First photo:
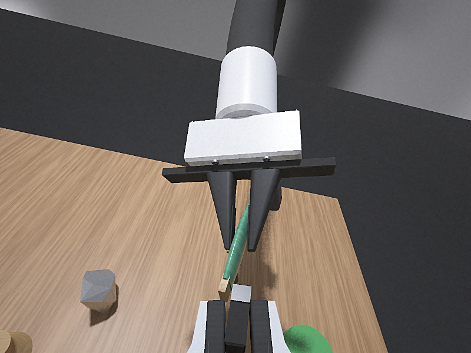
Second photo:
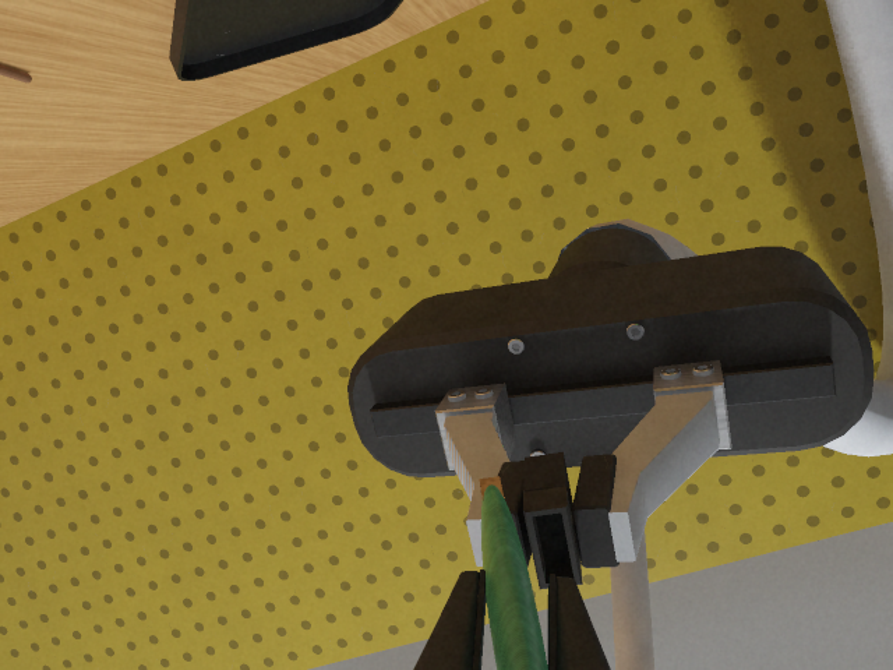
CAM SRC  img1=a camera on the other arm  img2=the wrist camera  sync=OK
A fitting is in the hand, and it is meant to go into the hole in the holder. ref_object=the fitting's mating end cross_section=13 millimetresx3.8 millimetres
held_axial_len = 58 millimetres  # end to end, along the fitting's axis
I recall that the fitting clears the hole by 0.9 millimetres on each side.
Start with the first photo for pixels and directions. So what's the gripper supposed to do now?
Swing the fitting's rear end 8° to the left, pivoting on its tip. Turn it 5° anticlockwise, as seen from its rear end. Shift the fitting 9 mm to the right and 11 mm toward the viewer. Then guide it straight in.

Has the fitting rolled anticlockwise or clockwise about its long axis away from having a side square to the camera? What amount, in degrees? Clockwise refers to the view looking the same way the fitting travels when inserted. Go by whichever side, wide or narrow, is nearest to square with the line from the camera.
Clockwise, 13°

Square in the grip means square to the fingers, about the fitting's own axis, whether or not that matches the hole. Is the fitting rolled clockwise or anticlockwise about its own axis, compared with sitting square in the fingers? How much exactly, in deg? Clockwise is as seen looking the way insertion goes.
Anticlockwise, 8°
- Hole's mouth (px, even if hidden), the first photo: (241, 292)
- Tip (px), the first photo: (222, 296)
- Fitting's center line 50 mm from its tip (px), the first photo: (246, 220)
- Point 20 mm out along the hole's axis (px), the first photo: (246, 254)
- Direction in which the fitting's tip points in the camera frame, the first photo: [-0.28, 0.66, -0.70]
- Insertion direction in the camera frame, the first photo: [-0.14, 0.68, -0.72]
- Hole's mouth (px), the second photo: (553, 548)
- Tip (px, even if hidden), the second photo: (492, 507)
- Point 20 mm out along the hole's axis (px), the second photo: (556, 614)
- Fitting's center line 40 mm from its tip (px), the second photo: (517, 641)
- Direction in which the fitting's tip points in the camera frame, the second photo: [-0.03, -0.26, 0.96]
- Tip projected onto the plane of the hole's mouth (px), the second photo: (493, 505)
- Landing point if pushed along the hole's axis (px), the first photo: (222, 297)
